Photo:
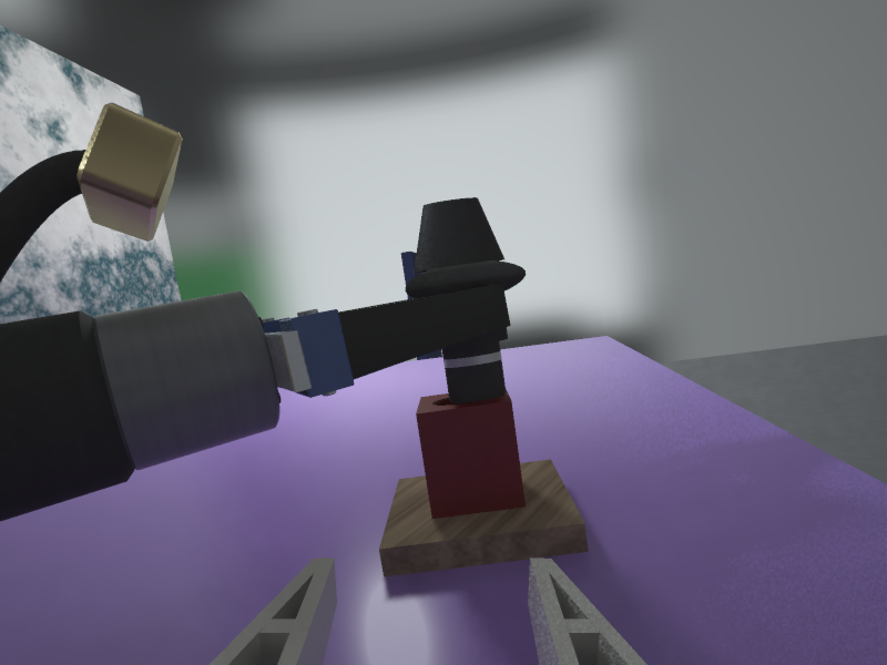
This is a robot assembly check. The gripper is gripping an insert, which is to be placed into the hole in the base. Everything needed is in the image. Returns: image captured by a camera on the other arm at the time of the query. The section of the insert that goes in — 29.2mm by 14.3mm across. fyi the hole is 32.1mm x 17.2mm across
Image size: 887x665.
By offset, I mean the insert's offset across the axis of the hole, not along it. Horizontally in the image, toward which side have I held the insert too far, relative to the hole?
The right.
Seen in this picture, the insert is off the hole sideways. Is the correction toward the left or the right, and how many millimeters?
Toward the left, 7.0 mm
